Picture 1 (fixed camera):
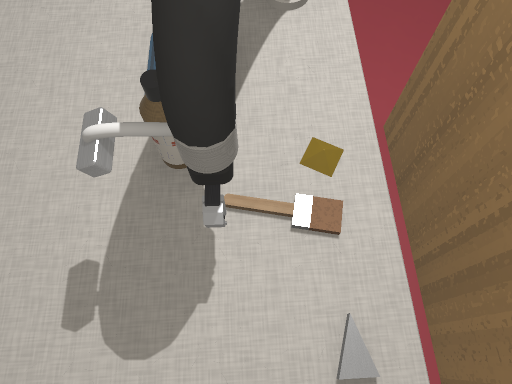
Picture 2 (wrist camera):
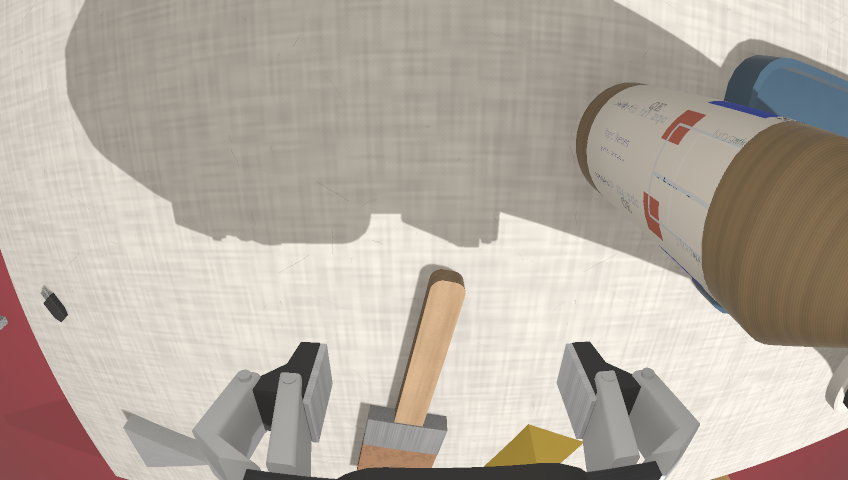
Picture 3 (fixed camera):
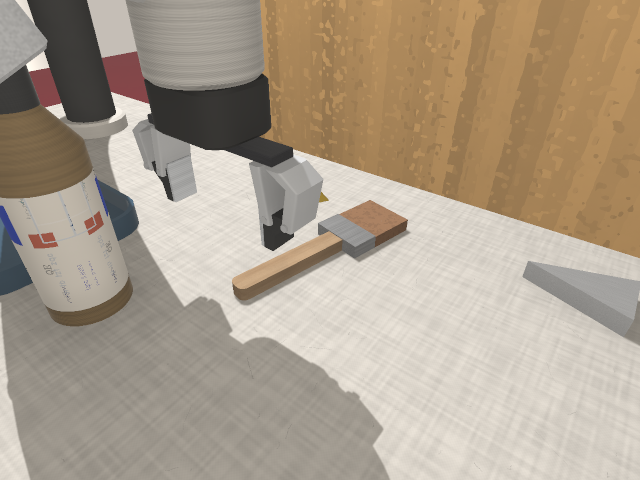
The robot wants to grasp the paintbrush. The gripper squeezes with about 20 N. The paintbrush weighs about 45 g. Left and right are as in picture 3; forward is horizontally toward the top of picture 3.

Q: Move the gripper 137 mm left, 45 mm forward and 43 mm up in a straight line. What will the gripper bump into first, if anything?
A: The bottle
